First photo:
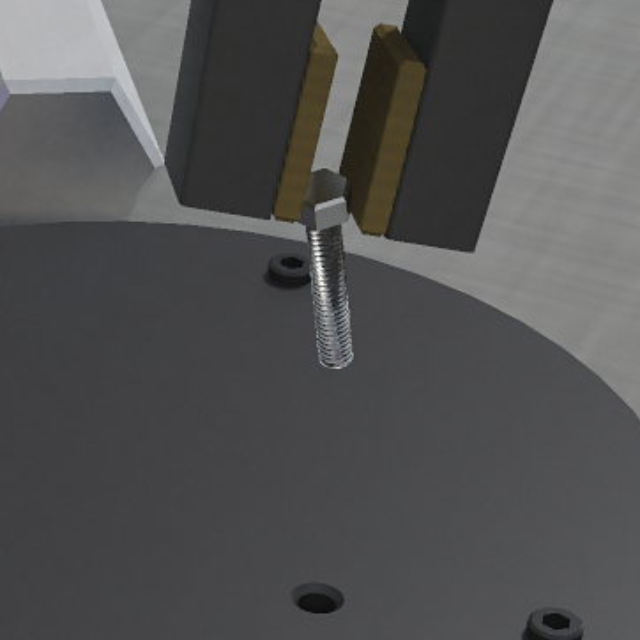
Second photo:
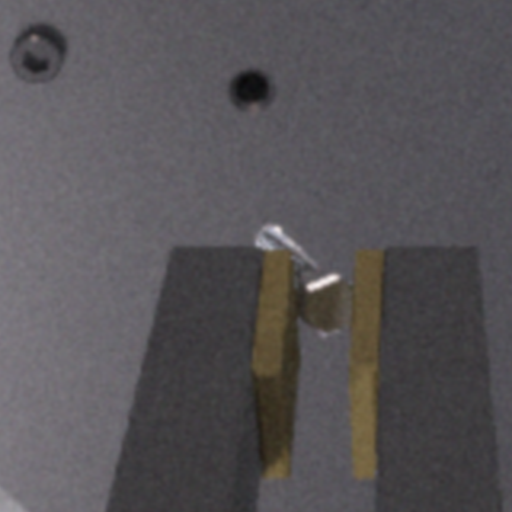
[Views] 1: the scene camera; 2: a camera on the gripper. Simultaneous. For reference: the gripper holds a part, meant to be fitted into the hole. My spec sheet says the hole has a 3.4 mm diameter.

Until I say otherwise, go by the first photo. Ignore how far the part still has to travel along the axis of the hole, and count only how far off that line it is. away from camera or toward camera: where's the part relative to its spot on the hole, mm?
away from camera, 4.7 mm

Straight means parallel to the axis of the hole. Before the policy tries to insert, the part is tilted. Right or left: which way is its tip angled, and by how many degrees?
Right, 8 degrees

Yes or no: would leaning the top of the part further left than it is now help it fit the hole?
no

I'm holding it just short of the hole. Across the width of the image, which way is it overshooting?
To the left.

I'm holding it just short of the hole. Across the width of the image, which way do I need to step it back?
To the right.

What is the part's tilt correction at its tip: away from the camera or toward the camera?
The tip needs 13° toward the camera.

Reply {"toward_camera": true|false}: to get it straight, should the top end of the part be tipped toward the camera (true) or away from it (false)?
{"toward_camera": false}
